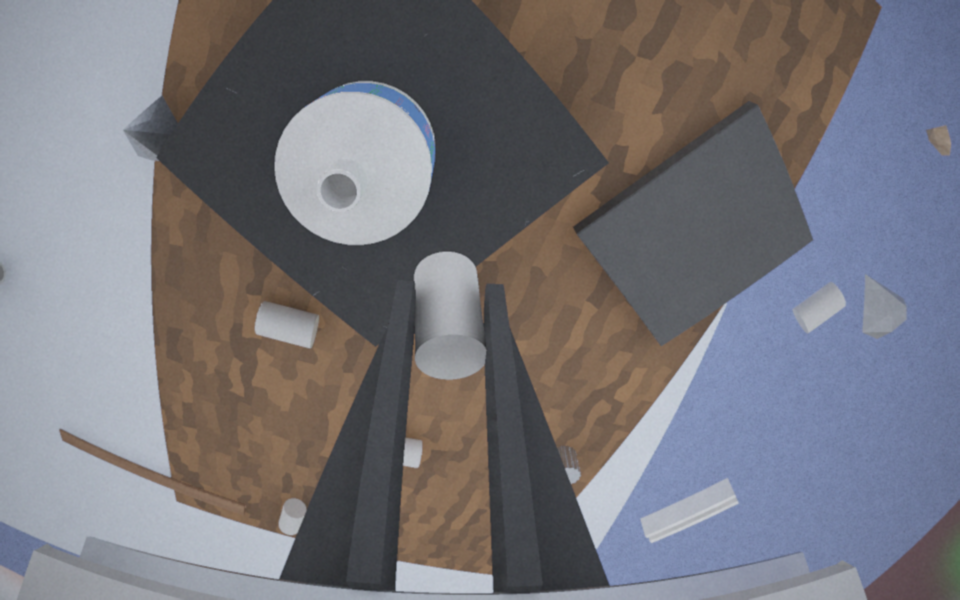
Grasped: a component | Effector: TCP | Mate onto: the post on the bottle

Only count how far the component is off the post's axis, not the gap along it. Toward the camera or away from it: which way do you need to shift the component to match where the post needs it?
Toward

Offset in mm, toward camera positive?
-15.0 mm

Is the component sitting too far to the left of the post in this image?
No

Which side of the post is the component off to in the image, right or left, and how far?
Right, 35.9 mm

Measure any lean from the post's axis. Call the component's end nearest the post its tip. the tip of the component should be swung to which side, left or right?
right

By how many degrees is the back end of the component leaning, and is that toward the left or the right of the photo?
7°, toward the right.

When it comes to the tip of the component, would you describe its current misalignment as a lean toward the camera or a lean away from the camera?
Toward
